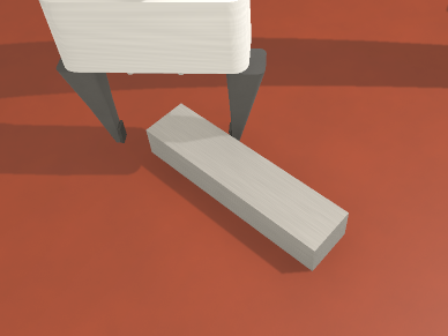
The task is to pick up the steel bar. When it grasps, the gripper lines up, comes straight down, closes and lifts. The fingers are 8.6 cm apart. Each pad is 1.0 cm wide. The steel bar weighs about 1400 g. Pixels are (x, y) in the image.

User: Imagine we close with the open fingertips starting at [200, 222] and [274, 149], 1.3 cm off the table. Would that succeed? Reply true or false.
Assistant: true
